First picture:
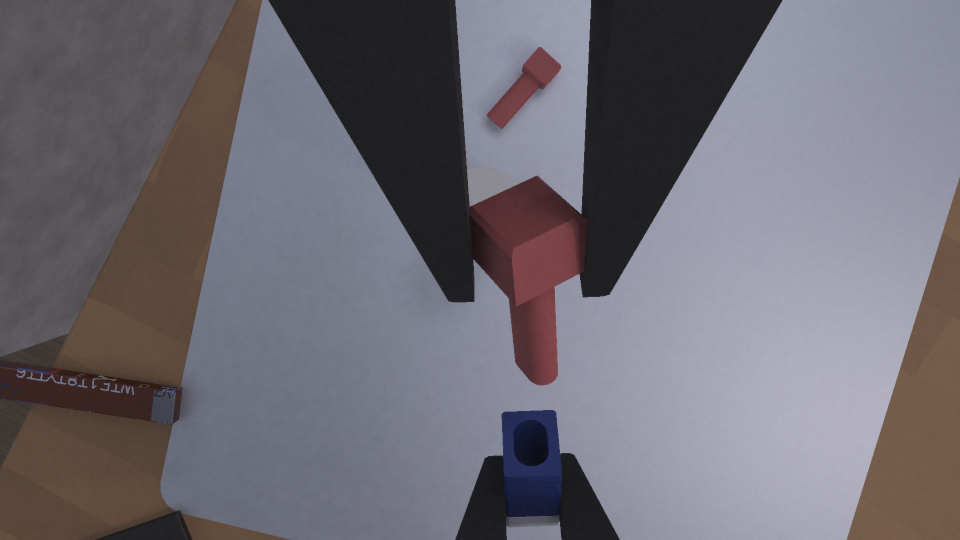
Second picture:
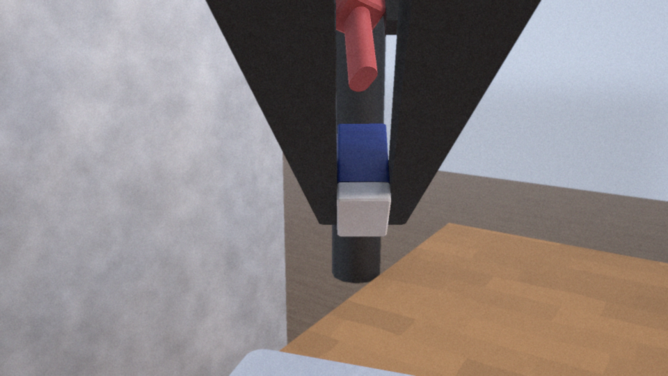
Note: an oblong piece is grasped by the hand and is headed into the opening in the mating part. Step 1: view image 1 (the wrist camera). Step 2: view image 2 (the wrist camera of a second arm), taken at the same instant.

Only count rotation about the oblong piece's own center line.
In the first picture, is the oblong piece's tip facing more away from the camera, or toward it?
away
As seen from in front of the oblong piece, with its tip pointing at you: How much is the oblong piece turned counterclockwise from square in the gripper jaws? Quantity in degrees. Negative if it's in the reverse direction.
-30
